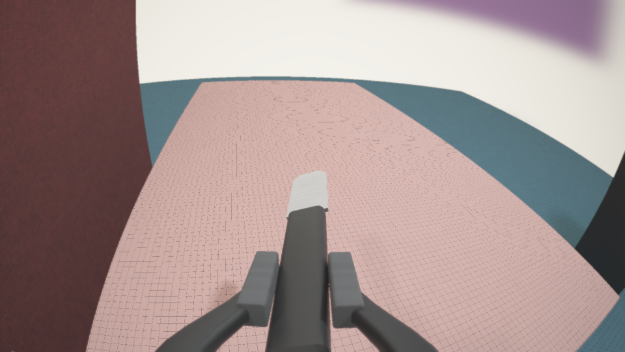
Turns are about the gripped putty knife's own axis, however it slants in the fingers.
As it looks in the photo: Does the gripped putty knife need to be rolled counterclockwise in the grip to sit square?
No
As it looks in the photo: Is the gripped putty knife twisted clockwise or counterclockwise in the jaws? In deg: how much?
16° counterclockwise
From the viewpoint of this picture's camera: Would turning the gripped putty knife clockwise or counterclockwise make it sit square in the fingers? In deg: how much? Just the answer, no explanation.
16° clockwise
